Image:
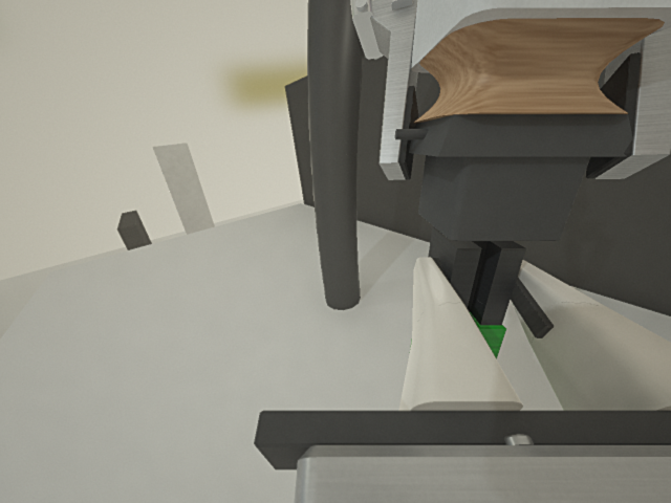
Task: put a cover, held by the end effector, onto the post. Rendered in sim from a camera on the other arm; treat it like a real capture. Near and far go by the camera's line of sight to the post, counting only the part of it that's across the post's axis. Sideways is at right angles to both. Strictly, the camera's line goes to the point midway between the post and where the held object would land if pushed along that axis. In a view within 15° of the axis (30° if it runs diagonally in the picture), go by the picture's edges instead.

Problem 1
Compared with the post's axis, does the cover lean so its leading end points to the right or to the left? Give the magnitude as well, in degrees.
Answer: 0.0°
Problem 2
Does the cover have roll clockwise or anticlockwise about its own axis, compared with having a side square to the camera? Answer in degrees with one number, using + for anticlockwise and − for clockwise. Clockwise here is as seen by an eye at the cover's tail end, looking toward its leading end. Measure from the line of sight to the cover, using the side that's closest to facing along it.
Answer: 30.3
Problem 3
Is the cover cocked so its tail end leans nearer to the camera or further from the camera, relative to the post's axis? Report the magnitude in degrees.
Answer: 0.1° nearer
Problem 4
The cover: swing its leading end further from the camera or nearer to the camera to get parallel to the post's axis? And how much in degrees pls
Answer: 0.1° nearer
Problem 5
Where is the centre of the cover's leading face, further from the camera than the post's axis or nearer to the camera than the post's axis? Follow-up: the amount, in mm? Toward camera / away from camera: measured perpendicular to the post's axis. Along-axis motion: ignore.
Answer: 0.4 mm nearer
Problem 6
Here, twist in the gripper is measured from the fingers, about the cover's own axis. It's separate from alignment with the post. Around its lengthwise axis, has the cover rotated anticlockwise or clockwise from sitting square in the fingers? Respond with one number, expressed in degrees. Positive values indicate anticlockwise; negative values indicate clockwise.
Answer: 23.8
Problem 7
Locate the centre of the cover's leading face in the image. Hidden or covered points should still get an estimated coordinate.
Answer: (477, 224)
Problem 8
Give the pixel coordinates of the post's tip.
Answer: (474, 236)
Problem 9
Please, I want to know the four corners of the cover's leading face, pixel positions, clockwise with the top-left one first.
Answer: (416, 212), (497, 212), (564, 241), (450, 241)
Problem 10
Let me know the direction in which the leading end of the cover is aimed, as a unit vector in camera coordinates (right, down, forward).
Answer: [0.00, 0.92, 0.39]
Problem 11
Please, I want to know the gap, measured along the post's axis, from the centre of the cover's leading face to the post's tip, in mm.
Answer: 4.8
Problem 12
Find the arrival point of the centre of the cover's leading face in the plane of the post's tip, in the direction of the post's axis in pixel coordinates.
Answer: (474, 237)
